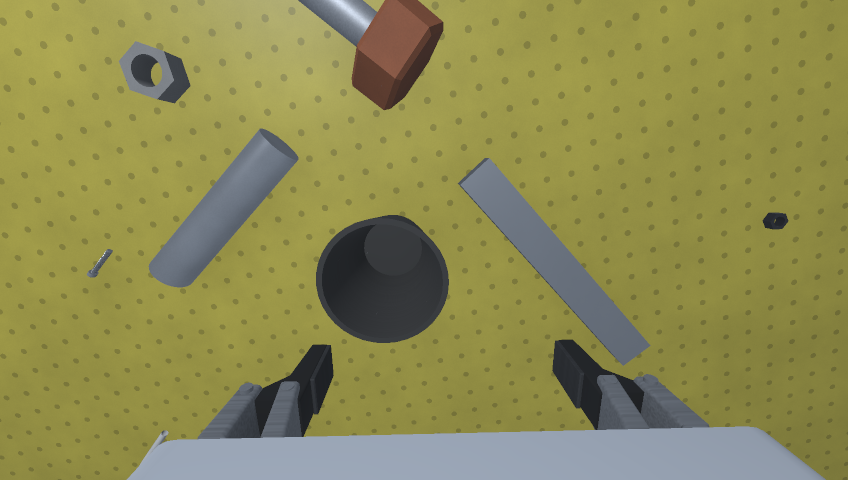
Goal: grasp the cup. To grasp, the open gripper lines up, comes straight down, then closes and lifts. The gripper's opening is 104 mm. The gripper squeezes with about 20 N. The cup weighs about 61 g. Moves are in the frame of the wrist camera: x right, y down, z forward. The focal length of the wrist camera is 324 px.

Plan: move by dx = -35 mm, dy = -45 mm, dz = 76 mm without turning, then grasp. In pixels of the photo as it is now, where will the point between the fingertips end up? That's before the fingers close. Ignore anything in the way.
(386, 254)

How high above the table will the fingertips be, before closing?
42 mm

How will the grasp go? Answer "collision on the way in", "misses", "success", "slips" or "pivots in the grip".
success

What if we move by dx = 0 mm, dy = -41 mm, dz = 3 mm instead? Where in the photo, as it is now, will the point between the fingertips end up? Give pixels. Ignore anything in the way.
(442, 270)

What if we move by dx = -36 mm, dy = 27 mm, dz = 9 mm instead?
(371, 404)

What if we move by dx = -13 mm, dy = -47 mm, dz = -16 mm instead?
(415, 258)

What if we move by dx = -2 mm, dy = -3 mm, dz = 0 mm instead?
(439, 352)
